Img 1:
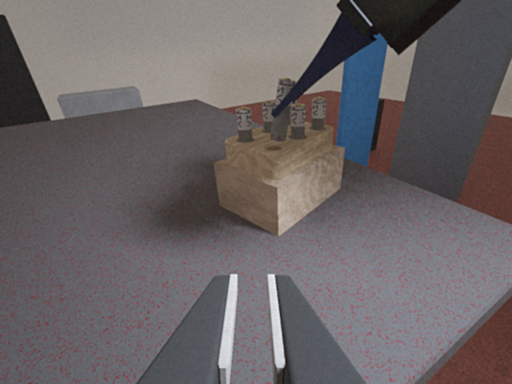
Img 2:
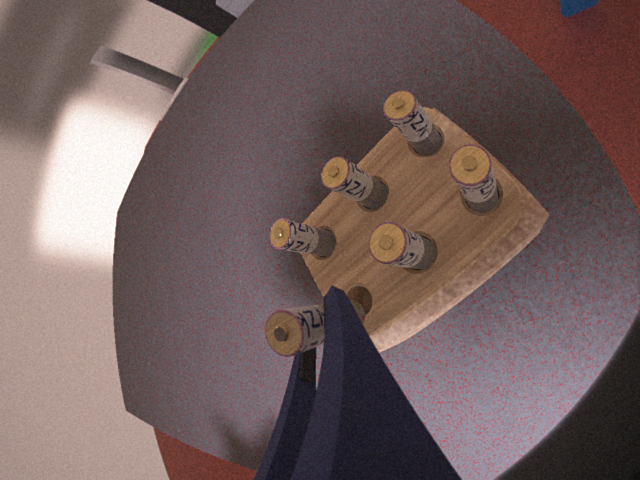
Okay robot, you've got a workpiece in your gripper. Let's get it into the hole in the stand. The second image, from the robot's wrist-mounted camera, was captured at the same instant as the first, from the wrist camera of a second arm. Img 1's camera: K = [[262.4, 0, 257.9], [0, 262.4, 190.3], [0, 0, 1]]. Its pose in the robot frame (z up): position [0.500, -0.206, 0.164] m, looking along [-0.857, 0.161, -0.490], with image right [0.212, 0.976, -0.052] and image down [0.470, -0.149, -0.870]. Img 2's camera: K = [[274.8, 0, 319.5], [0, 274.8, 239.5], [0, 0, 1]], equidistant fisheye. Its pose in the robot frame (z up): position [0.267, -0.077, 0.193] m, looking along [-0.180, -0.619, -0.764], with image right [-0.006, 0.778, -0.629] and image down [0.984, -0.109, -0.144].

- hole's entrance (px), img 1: (273, 147)
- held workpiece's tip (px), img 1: (277, 139)
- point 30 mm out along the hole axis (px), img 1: (273, 114)
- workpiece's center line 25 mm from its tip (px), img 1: (282, 111)
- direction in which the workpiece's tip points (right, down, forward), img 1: [-0.12, 0.87, 0.49]
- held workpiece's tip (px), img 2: (350, 315)
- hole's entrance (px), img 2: (356, 301)
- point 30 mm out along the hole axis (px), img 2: (317, 304)
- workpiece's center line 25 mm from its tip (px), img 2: (323, 322)
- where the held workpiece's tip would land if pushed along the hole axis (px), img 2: (361, 313)
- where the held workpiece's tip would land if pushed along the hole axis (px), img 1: (278, 148)
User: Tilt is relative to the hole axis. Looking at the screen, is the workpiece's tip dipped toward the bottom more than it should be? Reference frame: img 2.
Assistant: No
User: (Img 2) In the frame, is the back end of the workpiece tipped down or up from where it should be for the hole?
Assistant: down
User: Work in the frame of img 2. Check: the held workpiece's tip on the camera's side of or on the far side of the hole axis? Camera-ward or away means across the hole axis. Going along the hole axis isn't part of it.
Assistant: camera's side
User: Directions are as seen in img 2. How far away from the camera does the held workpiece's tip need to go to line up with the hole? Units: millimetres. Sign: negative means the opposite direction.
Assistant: 2
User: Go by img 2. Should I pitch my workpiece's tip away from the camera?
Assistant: No.
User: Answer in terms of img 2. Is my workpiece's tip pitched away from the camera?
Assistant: Yes.
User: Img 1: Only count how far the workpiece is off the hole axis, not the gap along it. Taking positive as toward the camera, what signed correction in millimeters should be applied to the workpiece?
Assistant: -5 mm
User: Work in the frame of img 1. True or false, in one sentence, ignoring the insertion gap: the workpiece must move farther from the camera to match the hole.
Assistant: True, it must move farther from the camera.
